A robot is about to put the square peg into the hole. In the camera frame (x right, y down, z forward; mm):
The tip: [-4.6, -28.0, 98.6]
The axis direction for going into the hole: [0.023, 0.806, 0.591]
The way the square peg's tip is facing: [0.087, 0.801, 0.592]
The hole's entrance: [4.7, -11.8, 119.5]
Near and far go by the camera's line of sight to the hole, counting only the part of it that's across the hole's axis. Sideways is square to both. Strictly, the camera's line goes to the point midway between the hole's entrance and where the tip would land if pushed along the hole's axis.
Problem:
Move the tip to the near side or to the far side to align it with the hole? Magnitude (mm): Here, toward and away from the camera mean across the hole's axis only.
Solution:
Far side, 7.2 mm

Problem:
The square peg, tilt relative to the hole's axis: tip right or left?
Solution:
Right

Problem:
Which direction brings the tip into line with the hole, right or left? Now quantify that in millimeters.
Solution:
Right, 8.8 mm
